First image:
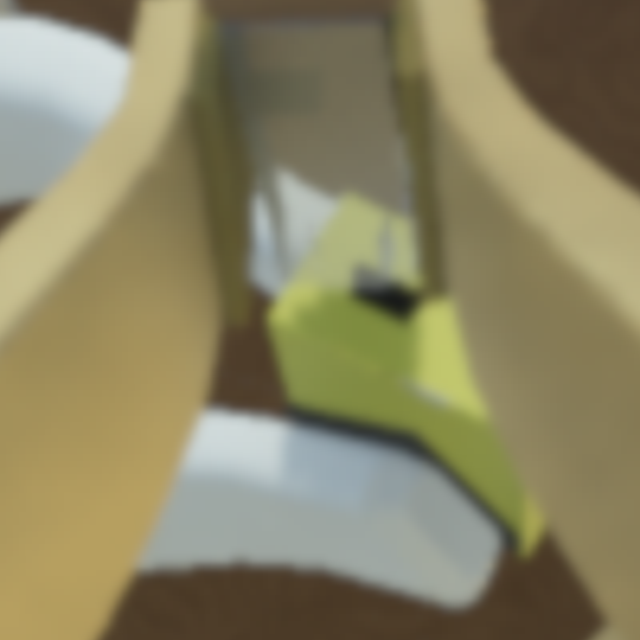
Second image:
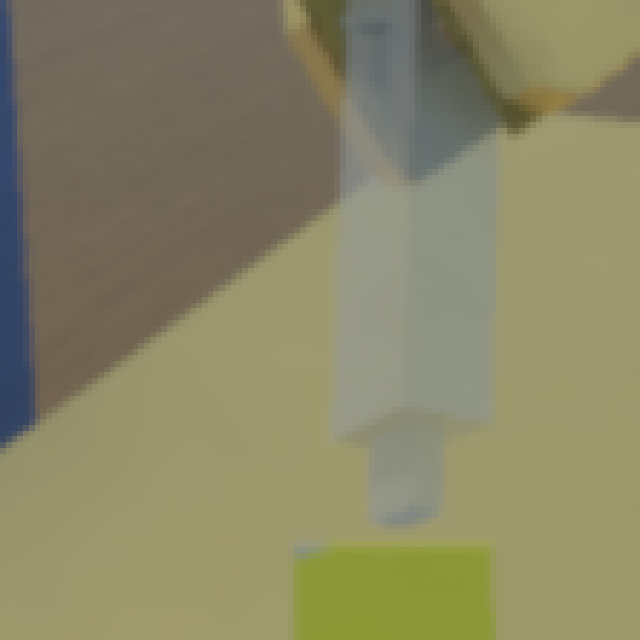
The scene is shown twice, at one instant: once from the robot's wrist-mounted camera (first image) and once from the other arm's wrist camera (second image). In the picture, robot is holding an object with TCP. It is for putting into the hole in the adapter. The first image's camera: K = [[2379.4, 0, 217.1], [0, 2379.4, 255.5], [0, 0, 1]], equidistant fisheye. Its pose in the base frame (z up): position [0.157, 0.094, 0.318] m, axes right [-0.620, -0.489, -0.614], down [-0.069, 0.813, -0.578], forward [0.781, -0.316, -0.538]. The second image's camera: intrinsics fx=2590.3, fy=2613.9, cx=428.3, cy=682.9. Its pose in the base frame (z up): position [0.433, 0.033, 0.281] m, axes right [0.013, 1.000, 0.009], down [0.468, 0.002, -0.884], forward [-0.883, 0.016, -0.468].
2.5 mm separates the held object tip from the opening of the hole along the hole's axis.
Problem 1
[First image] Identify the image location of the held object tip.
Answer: (354, 273)

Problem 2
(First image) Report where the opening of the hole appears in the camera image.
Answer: (385, 294)

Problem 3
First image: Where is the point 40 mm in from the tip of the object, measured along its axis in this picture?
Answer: (306, 12)

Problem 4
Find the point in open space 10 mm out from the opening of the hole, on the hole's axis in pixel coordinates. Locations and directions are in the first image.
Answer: (376, 237)

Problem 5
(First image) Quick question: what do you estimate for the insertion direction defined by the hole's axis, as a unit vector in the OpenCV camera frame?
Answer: [0.13, 0.43, 0.90]

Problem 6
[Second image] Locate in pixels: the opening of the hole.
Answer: (400, 565)

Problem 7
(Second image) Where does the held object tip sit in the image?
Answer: (407, 517)

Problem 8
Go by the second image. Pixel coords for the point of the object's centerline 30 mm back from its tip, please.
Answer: (422, 50)

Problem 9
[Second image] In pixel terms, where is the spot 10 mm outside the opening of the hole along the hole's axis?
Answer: (401, 406)

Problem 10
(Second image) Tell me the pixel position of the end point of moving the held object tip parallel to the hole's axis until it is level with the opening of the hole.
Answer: (407, 558)

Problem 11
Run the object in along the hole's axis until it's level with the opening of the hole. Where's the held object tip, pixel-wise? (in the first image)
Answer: (357, 287)

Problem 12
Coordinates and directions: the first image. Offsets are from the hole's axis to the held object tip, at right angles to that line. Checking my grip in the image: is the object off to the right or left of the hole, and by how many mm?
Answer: Left, 2.0 mm

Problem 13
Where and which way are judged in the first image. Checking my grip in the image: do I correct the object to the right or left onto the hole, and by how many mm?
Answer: Right, 2.0 mm

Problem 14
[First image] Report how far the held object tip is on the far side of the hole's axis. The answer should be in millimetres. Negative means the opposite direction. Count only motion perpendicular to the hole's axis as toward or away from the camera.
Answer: 1.0

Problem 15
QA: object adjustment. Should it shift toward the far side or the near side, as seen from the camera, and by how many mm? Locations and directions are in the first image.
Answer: Near side, 1.0 mm

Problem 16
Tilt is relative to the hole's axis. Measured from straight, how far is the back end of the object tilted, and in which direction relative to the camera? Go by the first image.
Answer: 2°, toward the camera

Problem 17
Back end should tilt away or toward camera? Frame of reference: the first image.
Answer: away

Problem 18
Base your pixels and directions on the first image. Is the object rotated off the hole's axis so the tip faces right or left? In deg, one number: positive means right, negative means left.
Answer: 0

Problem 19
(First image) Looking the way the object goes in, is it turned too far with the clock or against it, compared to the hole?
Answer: Against it
